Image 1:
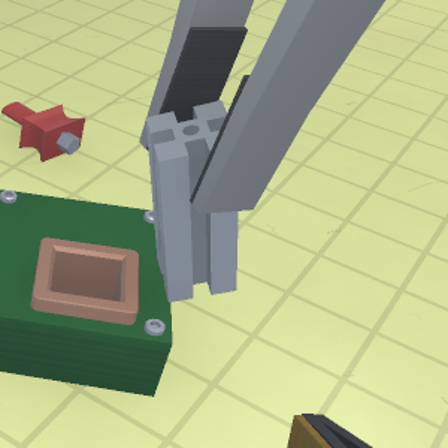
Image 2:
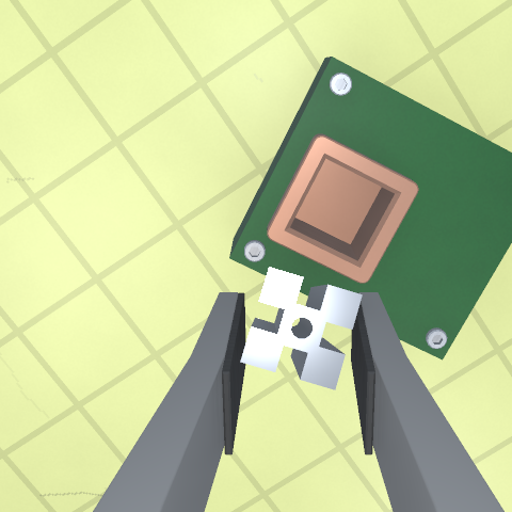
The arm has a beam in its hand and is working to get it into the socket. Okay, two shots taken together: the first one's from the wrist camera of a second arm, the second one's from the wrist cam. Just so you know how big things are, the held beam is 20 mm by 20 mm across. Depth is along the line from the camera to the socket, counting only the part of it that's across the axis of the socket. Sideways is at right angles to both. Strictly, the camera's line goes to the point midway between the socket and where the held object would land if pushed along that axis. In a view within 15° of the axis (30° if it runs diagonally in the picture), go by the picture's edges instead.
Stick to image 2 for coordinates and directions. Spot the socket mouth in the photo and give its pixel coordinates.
[342, 211]

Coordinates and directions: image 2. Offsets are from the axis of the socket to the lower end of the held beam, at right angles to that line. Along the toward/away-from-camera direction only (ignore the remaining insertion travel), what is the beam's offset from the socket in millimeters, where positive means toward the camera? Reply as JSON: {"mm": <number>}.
{"mm": -25.2}

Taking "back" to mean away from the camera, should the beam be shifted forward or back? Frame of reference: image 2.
forward

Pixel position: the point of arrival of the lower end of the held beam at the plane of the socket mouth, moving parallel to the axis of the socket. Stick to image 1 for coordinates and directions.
[190, 286]

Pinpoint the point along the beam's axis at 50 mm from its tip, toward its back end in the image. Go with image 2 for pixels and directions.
[301, 327]

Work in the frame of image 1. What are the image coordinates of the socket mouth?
[87, 272]

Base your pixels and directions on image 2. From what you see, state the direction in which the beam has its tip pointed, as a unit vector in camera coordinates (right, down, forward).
[-0.05, 0.10, 0.99]

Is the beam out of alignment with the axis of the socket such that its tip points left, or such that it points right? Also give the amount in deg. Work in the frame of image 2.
Left, 5 degrees

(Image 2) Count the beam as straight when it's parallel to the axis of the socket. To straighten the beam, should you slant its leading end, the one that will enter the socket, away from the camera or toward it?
toward

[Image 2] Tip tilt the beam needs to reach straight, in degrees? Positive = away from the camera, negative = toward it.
-18°

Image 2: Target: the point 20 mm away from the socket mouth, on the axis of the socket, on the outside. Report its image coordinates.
[351, 227]

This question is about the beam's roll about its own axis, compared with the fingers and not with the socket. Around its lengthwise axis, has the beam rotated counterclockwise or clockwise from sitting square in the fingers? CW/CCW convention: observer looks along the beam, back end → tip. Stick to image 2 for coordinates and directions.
Clockwise

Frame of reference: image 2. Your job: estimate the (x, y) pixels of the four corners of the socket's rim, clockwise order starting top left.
[326, 159], [395, 194], [358, 262], [289, 228]

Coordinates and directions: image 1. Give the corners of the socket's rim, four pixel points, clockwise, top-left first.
[56, 247], [122, 257], [121, 299], [50, 288]

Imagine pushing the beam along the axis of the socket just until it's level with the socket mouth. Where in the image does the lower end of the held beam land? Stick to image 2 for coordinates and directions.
[291, 312]

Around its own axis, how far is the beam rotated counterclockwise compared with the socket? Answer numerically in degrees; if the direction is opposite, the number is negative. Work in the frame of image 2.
+10

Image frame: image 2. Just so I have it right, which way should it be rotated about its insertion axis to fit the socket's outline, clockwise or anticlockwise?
Clockwise

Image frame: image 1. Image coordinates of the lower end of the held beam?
[195, 273]

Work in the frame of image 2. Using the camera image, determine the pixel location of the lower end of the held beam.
[291, 318]
